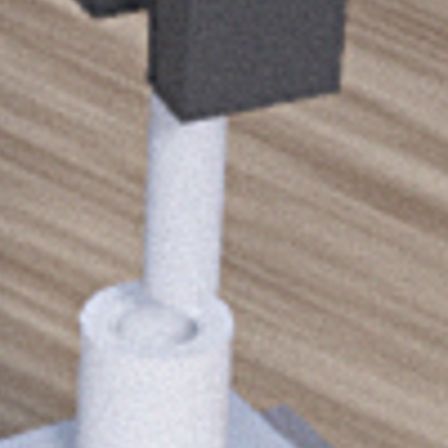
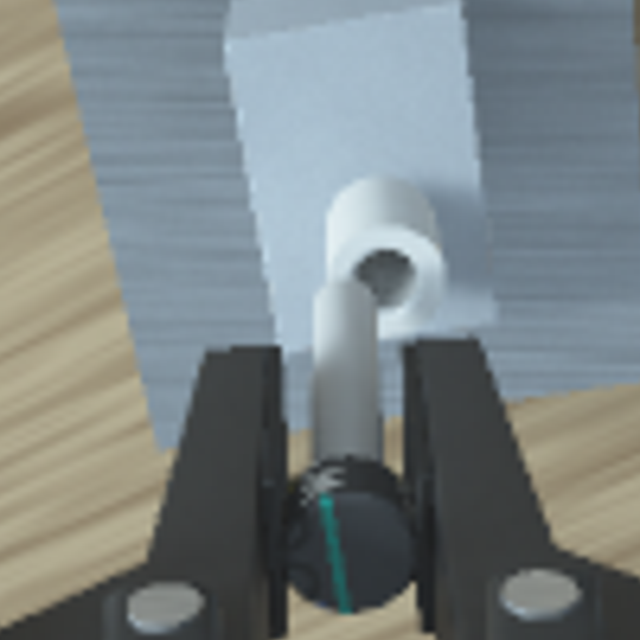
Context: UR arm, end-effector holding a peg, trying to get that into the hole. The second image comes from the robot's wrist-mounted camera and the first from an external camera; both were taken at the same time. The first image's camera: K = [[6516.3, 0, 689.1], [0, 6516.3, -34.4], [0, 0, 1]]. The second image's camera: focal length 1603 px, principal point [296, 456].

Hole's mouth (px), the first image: [156, 320]
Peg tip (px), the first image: [180, 283]
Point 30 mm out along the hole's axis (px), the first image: [169, 4]
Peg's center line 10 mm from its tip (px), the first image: [185, 179]
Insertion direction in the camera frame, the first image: [-0.07, 0.87, 0.49]
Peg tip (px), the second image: [344, 306]
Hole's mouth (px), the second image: [386, 282]
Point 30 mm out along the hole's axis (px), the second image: [400, 411]
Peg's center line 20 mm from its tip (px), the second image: [346, 393]
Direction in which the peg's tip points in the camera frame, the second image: [0.02, -0.47, 0.88]
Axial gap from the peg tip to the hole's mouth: 6.2 mm
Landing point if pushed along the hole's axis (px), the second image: [343, 283]
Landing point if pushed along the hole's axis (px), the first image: [177, 347]
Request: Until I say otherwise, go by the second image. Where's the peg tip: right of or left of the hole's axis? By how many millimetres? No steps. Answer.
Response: 4.4 mm left
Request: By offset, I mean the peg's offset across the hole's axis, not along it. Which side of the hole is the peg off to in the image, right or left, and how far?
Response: Left, 4.4 mm
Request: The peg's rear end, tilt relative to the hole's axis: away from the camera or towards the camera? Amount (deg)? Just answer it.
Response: 0.0 degrees
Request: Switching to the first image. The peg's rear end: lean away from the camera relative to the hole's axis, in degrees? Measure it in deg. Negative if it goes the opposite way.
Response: -0.5
